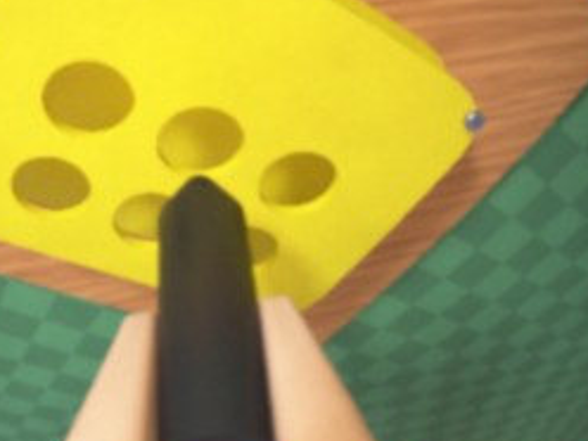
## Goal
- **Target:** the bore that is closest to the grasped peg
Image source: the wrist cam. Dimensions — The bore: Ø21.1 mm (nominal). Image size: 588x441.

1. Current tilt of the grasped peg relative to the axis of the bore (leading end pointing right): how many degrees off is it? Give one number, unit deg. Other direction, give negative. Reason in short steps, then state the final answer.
Leading end at [199, 186]
50 mm back along its center line: [213, 399]
If it were straight, that would be at [212, 398]
The difference has a component of 1.3 px right
At about 6.45 px/mm, that's 1.3 / 6.45 = 0.2 mm
Its back end leans asin(0.2 / 50) = 0° that way
So: 0
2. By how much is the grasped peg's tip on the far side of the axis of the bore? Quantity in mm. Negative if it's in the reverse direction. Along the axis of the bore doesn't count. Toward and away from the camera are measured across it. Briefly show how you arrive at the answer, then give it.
Leading end at [199, 186], bore at [200, 144]
Gap along the axis ≈ 14.9 mm
Pushed straight in, it lands at [196, 146]
Its miss has a component of 1.4 px farther from the camera
Scale that way ≈ 3.42 px/mm
Offset = 1.4 / 3.42 = 0.4 mm
So: 0.4
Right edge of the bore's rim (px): [245, 141]
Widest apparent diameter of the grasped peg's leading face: 32 px
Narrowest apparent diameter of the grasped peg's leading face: 24 px
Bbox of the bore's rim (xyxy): [156, 106, 245, 178]
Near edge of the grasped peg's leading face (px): [198, 174]
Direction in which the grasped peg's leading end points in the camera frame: [0.00, -0.73, 0.68]
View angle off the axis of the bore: 36 deg
